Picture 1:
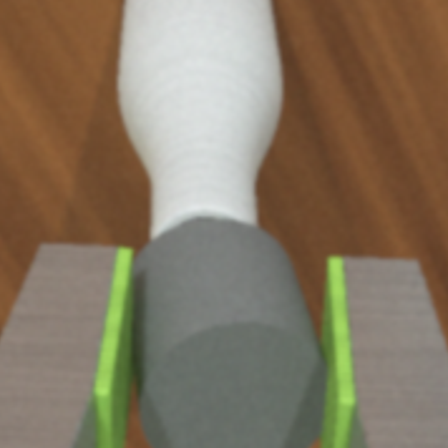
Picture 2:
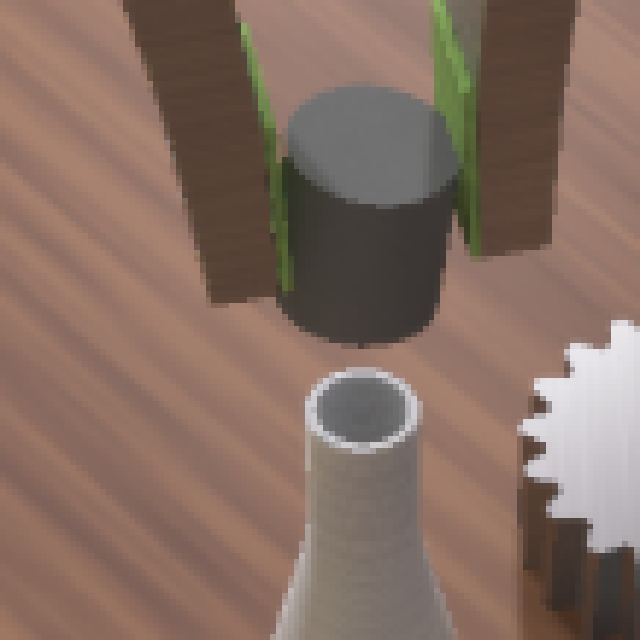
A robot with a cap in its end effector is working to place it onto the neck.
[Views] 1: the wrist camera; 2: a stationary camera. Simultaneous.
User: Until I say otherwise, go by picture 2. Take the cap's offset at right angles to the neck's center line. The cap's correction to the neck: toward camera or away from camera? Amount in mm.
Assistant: Toward camera, 4 mm.
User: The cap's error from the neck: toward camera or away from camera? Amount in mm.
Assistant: Away from camera, 4 mm.
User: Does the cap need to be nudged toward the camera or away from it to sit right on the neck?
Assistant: Toward it
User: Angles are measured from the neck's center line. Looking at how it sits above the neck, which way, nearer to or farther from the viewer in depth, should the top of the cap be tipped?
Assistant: Toward the viewer
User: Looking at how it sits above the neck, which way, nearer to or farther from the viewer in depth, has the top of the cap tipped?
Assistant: Away from the viewer
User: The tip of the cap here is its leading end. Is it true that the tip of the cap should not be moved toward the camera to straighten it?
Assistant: Yes
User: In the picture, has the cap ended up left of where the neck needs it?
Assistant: Yes
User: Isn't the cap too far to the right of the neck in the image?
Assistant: No
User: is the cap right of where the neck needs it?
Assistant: no
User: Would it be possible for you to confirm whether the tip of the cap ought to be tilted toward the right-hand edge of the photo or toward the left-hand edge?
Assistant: It ought to be tilted toward the right-hand edge.
